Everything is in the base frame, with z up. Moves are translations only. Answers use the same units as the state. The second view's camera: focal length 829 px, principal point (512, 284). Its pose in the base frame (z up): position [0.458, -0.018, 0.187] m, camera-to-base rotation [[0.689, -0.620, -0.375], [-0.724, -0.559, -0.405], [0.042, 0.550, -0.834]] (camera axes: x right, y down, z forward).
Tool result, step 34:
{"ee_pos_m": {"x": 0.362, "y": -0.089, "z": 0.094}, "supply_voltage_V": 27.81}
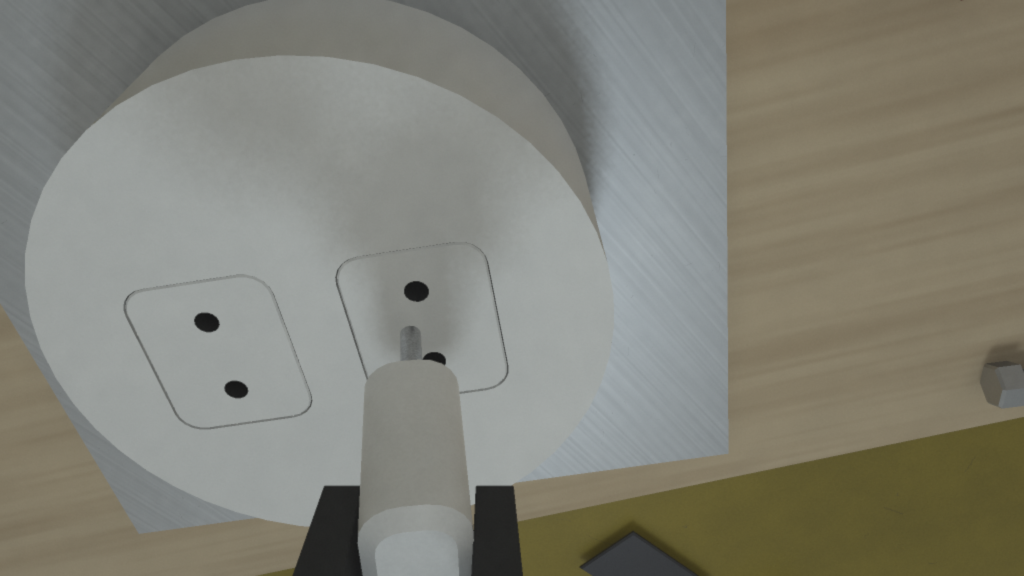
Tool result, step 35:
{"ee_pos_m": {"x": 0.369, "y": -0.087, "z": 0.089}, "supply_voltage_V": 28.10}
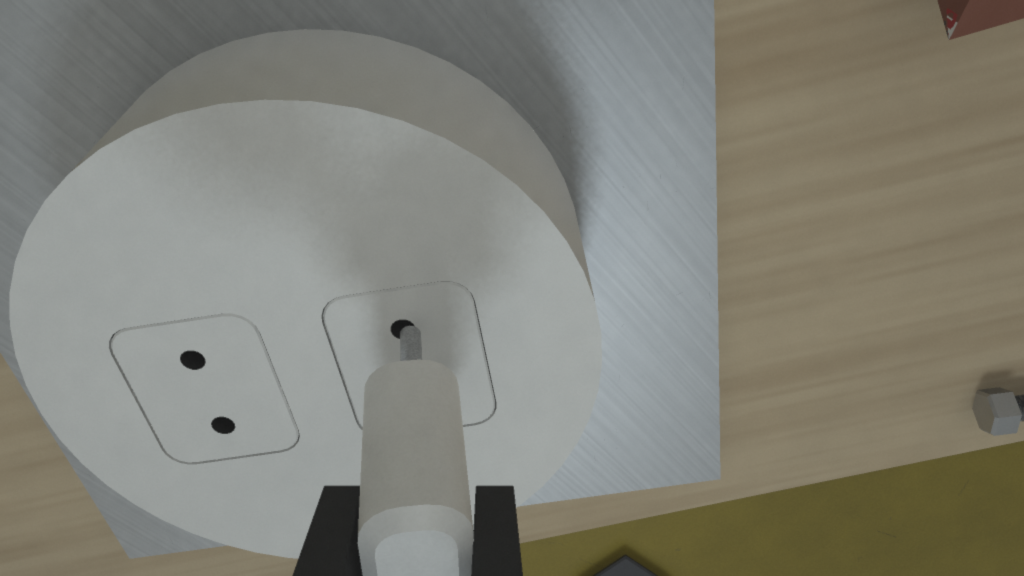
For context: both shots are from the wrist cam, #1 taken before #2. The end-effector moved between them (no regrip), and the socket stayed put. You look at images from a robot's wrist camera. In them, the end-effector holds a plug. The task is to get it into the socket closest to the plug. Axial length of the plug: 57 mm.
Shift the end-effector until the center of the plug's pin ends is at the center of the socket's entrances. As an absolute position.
{"x": 0.369, "y": -0.087, "z": 0.088}
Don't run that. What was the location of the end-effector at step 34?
{"x": 0.362, "y": -0.089, "z": 0.094}
